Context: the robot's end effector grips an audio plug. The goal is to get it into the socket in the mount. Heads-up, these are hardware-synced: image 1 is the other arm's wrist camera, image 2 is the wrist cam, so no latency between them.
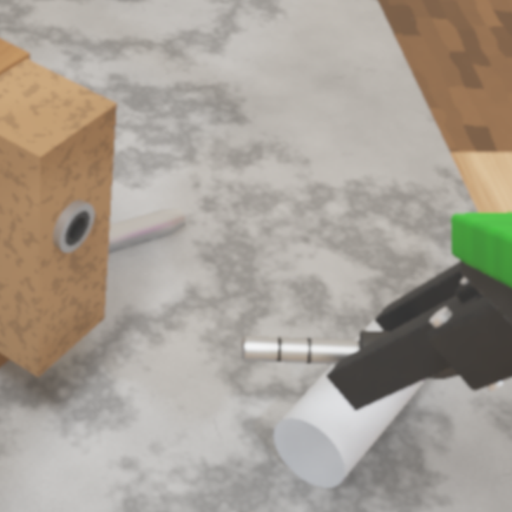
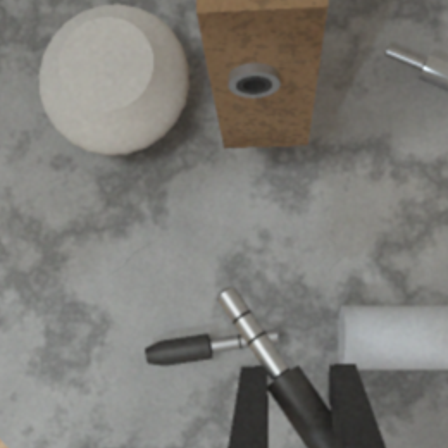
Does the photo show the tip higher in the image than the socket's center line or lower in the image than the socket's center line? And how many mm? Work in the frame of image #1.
lower, 6 mm
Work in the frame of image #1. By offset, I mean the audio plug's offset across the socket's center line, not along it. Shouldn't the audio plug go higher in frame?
Yes
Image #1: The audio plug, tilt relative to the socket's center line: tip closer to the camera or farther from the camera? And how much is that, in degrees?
closer, 20 deg
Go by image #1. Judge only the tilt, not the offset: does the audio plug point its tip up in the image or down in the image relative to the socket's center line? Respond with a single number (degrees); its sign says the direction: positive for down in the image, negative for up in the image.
27
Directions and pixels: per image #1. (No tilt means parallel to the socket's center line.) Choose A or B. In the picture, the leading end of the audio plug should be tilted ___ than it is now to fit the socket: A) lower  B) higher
B
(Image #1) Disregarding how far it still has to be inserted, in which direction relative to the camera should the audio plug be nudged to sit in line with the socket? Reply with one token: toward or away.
away
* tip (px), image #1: (241, 348)
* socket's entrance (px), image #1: (77, 228)
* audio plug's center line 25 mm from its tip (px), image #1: (340, 352)
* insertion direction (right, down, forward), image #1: [-0.80, -0.41, 0.44]
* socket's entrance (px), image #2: (254, 85)
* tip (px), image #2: (224, 291)
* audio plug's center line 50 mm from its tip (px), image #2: (322, 435)
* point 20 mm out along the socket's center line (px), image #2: (255, 151)
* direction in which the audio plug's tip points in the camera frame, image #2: [-0.55, -0.82, 0.14]
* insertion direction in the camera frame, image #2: [-0.02, -1.00, 0.05]
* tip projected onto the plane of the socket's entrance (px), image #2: (220, 83)
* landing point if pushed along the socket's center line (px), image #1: (54, 240)
